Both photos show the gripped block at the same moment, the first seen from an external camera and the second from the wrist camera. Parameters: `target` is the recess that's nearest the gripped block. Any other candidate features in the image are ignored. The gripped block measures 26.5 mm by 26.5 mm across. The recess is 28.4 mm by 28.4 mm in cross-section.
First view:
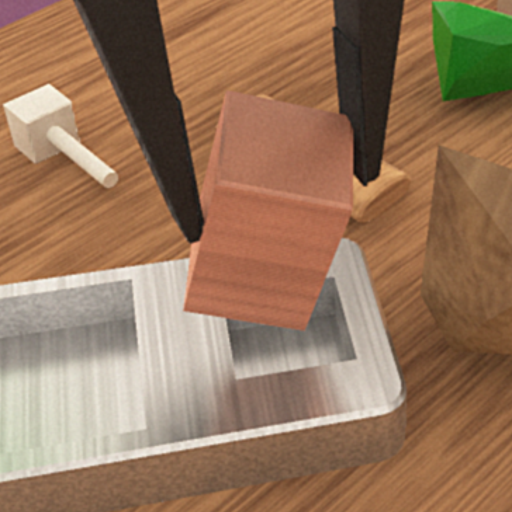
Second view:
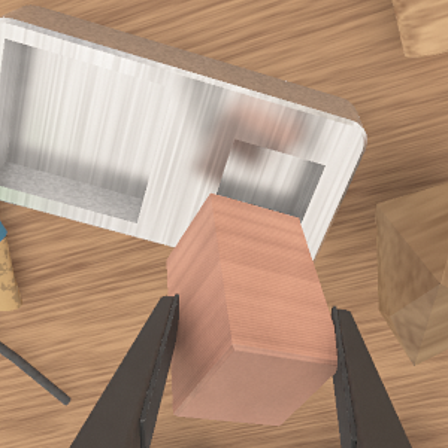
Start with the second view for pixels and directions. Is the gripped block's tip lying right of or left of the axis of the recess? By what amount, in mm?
9.0 mm left

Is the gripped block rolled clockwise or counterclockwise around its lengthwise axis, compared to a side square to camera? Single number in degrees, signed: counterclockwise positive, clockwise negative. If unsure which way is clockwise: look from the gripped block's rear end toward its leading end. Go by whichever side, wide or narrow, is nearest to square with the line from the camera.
-35

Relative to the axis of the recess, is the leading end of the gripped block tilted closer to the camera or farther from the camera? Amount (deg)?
12° closer

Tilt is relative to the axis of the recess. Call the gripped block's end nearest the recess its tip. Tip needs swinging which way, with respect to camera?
Away from the camera.

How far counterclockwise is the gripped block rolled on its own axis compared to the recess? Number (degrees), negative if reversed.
-11

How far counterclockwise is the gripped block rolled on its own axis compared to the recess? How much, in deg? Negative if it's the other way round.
-11

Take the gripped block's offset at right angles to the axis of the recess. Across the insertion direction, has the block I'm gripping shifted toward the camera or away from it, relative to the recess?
It has shifted away from the camera.

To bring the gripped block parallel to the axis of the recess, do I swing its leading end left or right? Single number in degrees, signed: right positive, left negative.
11

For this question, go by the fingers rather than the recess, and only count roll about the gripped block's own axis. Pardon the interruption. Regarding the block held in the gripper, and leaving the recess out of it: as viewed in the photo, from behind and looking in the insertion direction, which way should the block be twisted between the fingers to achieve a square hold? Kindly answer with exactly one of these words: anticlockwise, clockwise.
anticlockwise

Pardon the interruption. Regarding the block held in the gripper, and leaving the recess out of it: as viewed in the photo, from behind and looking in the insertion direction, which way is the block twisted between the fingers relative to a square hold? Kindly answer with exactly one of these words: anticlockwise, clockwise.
clockwise
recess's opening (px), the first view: (287, 325)
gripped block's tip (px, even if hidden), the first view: (247, 276)
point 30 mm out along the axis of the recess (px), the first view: (280, 233)
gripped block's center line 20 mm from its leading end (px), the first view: (266, 218)
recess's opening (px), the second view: (265, 191)
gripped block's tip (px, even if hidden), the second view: (231, 237)
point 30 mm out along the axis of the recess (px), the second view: (265, 253)
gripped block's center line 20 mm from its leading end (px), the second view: (243, 300)
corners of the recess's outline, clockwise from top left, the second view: (234, 138), (325, 165), (294, 239), (208, 216)
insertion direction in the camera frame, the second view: [0.04, -0.39, 0.92]
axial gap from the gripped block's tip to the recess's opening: 22.1 mm
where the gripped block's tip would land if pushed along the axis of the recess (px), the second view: (236, 193)
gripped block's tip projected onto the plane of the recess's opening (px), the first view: (254, 342)

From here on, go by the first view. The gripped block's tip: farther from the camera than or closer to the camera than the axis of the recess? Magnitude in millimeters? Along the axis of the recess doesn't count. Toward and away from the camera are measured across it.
4.4 mm closer

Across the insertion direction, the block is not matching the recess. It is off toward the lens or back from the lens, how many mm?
Toward the lens, 4.4 mm.
